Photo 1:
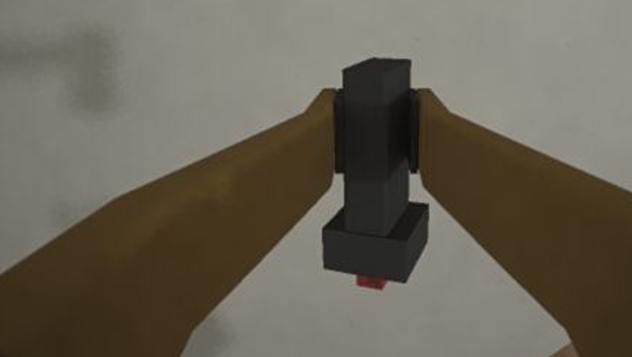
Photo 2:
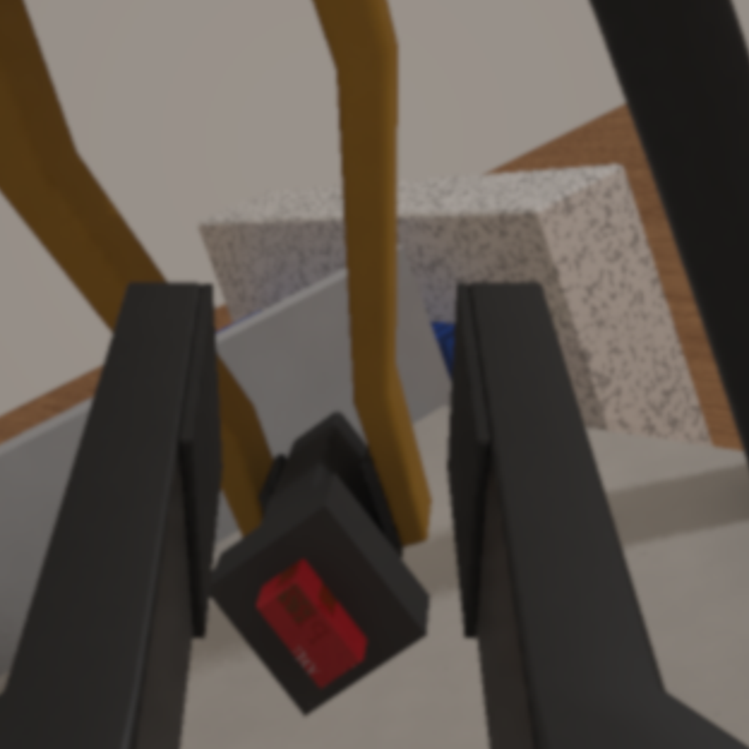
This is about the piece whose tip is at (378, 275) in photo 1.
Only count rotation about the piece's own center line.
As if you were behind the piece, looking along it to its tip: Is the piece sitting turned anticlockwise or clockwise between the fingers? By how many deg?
19 deg clockwise
